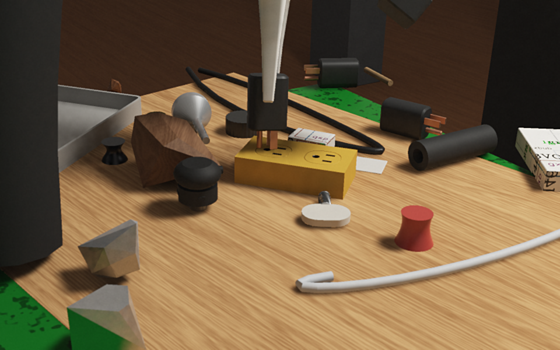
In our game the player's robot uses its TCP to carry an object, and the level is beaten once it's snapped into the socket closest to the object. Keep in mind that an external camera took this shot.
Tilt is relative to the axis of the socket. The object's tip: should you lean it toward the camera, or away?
away

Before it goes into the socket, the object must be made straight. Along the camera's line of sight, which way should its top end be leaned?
Toward the camera

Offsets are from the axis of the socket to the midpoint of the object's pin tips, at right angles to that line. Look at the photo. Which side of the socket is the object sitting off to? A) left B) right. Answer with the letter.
A

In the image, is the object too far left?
Yes

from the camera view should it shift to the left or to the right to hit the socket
to the right
